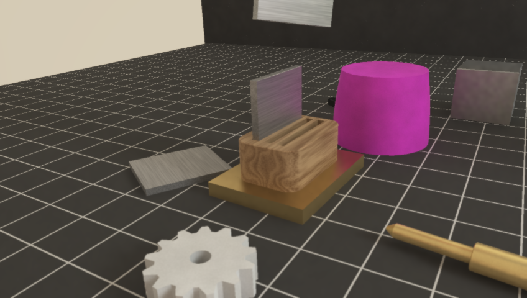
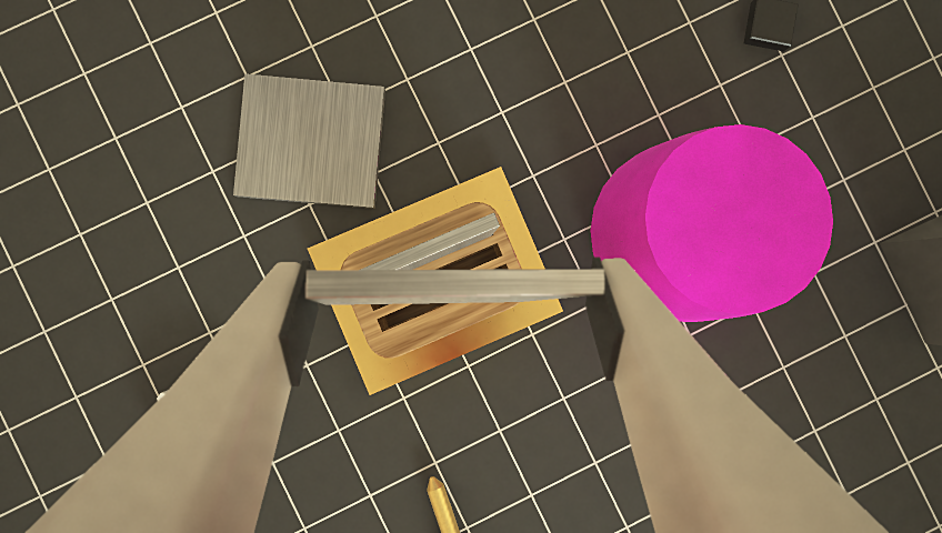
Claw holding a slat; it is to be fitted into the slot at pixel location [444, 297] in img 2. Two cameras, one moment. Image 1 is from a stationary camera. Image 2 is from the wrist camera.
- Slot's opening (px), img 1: (302, 131)
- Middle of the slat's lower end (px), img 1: (293, 23)
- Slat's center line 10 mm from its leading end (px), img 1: (295, 8)
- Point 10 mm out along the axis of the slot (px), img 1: (302, 119)
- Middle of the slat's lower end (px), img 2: (425, 294)
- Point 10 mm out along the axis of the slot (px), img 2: (444, 298)
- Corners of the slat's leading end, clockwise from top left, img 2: (326, 287), (519, 285), (520, 302), (326, 304)
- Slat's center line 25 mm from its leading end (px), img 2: (435, 291)
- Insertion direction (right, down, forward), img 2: [-0.03, 0.03, 1.00]
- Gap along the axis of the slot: 79.1 mm
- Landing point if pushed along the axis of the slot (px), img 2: (433, 291)
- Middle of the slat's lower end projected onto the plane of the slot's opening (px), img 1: (294, 132)

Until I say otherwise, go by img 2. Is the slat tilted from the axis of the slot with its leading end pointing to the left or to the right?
Left

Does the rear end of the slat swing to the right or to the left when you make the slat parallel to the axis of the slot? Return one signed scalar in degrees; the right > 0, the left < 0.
-9

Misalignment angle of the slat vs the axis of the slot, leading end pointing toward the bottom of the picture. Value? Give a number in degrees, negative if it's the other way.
3

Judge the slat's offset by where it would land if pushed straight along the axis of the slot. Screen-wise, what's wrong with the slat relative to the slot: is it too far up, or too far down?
It's too far up on the screen.

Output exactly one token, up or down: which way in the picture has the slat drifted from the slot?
up

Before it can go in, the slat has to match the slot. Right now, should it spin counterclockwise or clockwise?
counterclockwise

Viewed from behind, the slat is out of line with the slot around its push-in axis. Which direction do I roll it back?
Counterclockwise
